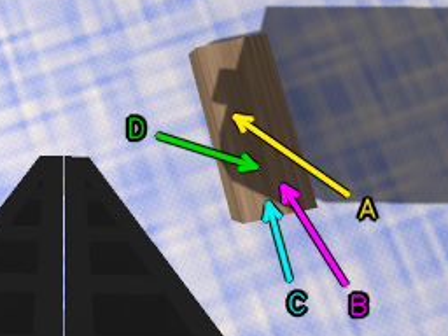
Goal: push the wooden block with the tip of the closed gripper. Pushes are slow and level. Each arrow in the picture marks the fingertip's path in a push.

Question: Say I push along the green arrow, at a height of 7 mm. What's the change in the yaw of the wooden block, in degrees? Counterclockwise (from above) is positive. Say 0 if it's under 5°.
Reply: 30
